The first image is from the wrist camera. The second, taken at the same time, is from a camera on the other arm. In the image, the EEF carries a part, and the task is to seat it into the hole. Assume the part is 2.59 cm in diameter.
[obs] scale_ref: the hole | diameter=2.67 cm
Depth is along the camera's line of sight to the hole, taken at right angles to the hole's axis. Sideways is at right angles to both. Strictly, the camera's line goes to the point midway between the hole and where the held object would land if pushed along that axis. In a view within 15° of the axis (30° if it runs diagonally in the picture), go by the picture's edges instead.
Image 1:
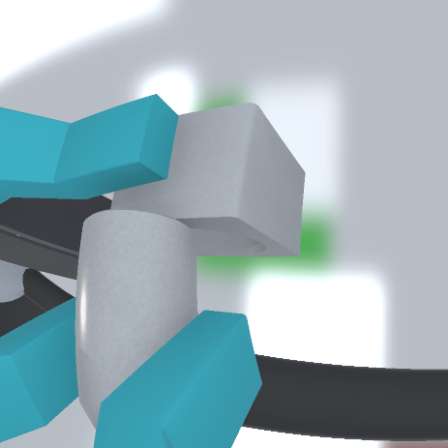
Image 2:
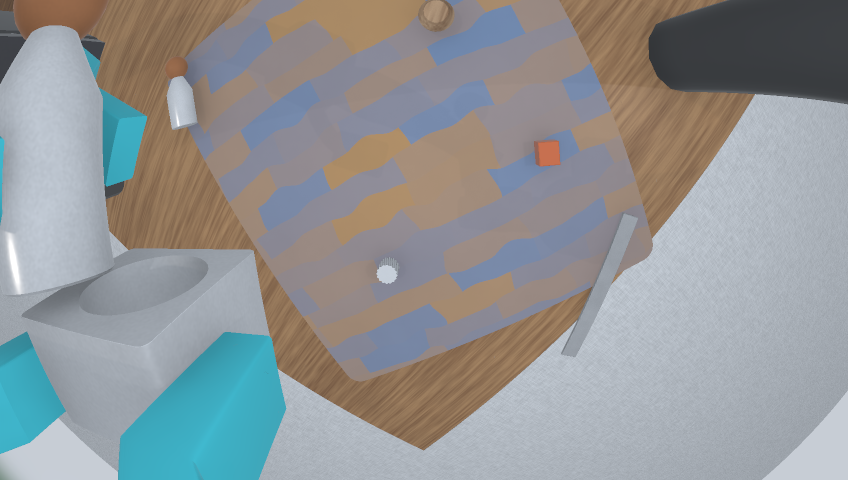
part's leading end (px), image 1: x=140, y=233
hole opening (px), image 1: x=213, y=243
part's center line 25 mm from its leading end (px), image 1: x=138, y=358
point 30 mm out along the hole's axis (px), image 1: x=208, y=369
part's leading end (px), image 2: x=58, y=279
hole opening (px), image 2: x=142, y=280
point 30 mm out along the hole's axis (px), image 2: x=116, y=111
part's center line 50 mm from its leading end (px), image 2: x=55, y=27
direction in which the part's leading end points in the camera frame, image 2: [0.06, 0.98, 0.17]
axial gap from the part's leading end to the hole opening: 2.3 mm
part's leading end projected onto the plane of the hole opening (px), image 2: x=62, y=290
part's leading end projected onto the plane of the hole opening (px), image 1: x=141, y=222
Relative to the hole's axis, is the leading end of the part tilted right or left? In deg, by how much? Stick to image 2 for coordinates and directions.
left, 5°
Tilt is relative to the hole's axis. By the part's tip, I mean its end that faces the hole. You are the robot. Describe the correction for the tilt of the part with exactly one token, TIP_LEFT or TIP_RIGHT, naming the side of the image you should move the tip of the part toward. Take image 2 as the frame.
TIP_RIGHT
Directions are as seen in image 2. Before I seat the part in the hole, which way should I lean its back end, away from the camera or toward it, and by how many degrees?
Toward the camera, by 8 degrees.
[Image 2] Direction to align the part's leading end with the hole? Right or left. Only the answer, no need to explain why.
right
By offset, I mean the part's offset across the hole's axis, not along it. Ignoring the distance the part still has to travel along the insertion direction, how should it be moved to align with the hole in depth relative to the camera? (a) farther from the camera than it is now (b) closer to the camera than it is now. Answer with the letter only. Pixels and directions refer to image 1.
a
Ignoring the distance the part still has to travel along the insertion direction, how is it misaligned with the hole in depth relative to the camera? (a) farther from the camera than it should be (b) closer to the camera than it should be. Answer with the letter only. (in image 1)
b
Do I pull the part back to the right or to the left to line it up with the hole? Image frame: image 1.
right
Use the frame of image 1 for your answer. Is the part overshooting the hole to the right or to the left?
left
